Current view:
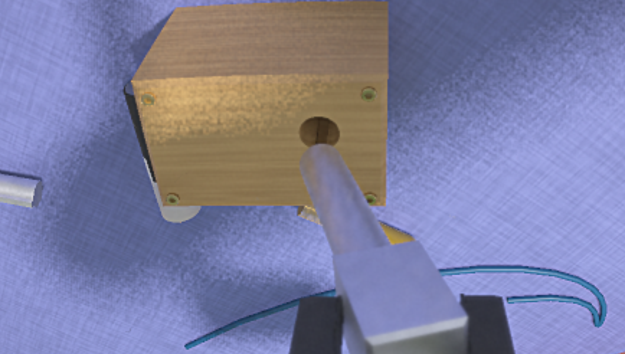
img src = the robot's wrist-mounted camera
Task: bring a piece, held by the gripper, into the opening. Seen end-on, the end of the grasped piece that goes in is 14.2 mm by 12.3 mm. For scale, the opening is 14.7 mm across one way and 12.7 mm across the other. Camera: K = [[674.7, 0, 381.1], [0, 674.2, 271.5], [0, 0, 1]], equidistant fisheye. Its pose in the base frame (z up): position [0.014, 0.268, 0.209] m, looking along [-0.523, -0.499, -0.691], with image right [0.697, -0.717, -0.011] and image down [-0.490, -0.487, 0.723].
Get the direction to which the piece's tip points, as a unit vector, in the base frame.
[-0.36, 0.01, -0.93]

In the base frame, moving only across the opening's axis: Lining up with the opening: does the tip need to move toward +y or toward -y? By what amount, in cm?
-y, 0.07 cm

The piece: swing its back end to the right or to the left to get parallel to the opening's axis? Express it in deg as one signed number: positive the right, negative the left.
-12

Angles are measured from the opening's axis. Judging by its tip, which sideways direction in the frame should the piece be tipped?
Right

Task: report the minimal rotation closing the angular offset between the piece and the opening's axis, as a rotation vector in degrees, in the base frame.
[-1, -21, 0]

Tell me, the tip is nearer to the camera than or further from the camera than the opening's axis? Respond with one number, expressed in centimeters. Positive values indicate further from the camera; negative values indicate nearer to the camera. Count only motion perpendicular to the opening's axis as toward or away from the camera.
-0.38

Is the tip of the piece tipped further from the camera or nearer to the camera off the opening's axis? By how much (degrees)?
Further, 17°

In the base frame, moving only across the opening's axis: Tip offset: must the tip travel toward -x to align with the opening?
Yes

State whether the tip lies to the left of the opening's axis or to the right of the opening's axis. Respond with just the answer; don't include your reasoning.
Right

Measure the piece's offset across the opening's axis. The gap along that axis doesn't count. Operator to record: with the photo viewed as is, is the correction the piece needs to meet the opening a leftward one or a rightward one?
Leftward
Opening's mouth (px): (319,133)
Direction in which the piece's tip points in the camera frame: [-0.25, -0.50, 0.83]
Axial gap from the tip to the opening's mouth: 2.03 cm
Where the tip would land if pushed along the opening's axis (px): (326,124)
